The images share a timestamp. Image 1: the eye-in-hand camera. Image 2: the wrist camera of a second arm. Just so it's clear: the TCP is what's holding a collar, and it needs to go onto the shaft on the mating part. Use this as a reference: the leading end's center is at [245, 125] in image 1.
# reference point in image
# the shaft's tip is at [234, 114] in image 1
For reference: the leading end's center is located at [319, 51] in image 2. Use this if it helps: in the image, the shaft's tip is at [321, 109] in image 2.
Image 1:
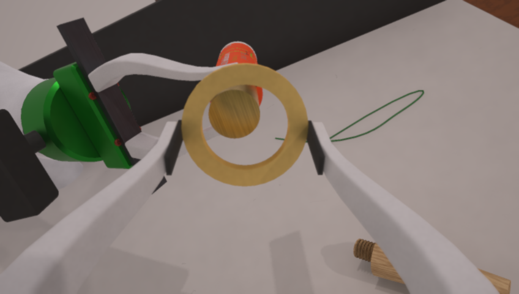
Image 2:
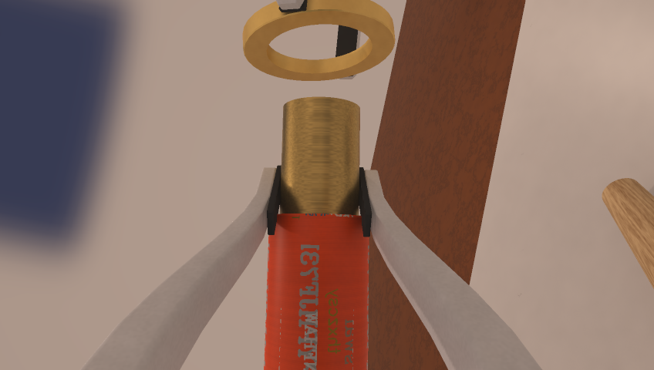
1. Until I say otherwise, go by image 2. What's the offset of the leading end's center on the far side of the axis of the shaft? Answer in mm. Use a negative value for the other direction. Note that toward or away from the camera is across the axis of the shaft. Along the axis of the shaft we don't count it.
+5.2

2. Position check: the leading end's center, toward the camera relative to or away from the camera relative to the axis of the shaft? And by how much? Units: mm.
Away, 5.2 mm

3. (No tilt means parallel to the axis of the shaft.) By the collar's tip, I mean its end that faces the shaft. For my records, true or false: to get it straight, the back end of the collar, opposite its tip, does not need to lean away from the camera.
True

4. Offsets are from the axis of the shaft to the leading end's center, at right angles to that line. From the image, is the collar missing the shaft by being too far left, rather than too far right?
Yes

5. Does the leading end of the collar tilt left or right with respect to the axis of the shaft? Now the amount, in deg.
Right, 5°

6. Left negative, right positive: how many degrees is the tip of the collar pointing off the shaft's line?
5°
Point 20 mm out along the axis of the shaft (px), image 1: [233, 132]
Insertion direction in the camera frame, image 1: [-0.04, -0.41, 0.91]
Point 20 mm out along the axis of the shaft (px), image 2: [323, 44]
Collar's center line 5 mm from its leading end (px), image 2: [318, 36]
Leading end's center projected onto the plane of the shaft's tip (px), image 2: [318, 114]
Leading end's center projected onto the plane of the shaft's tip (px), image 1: [244, 108]

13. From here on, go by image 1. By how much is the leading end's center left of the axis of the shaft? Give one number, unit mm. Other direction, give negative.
-4.5

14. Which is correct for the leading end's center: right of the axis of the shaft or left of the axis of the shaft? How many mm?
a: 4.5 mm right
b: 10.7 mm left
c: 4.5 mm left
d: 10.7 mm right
a
